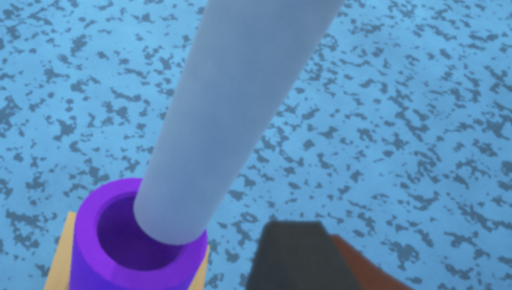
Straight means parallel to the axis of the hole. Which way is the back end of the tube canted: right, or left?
It's canted right.
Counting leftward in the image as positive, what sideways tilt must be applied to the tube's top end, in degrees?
4°
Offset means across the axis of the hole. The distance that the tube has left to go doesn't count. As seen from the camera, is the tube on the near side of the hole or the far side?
far
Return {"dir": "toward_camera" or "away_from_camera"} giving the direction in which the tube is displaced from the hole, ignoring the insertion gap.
{"dir": "away_from_camera"}
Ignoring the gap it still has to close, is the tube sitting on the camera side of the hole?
No
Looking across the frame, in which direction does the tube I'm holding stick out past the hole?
To the right.
